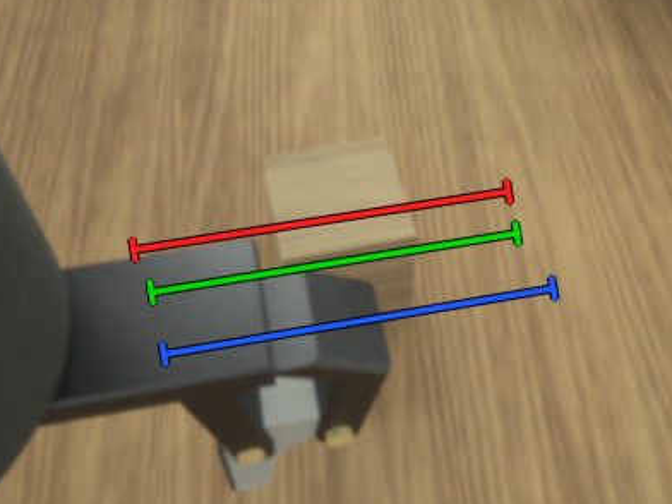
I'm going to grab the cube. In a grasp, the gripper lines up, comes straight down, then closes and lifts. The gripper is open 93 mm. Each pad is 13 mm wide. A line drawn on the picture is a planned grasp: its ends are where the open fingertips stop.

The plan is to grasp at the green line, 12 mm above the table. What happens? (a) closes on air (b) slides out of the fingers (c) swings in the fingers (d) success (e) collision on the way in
d
